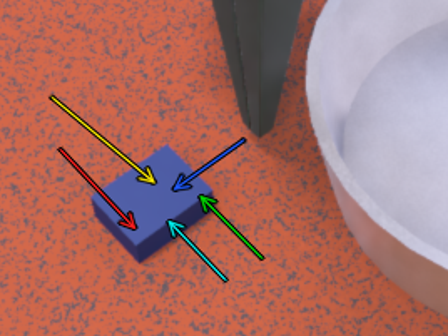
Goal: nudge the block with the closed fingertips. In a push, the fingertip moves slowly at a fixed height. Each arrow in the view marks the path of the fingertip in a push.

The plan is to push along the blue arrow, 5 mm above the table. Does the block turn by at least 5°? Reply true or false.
false
